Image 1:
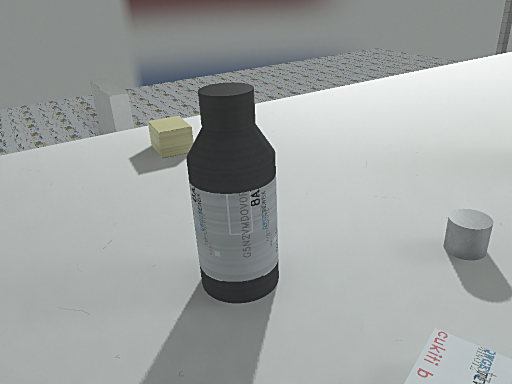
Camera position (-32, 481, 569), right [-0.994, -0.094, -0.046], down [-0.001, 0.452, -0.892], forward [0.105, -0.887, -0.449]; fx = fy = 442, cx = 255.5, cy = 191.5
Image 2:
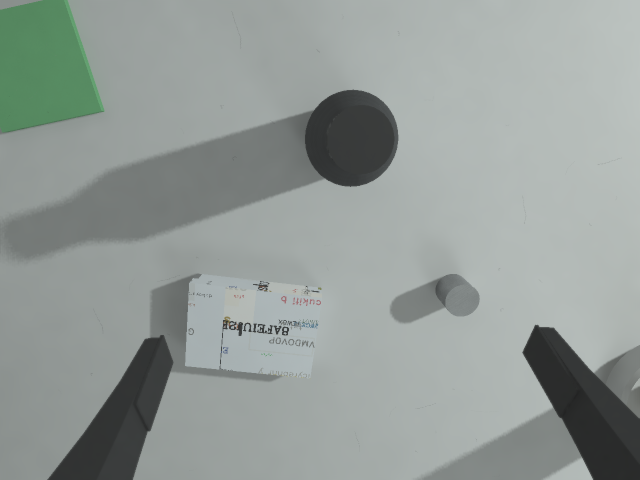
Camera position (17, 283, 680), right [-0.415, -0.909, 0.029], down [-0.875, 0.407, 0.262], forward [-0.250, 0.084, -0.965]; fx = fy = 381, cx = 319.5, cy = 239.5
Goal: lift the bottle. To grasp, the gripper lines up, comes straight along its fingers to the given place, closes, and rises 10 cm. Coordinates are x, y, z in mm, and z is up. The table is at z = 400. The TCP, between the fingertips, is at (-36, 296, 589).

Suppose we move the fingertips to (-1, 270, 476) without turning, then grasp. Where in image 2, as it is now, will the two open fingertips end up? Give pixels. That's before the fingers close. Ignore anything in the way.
(253, 159) and (435, 156)

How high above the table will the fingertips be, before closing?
76 mm

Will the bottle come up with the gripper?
Yes

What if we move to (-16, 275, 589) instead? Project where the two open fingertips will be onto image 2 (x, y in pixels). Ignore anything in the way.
(200, 250) and (583, 242)

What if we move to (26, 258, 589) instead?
(171, 48) and (610, 44)

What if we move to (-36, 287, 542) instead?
(233, 272) and (482, 267)

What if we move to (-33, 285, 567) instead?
(218, 290) and (517, 283)

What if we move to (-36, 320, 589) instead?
(89, 383) and (443, 373)

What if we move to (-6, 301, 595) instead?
(74, 265) and (483, 256)

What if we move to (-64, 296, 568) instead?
(234, 381) and (516, 373)

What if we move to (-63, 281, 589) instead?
(265, 405) and (604, 394)
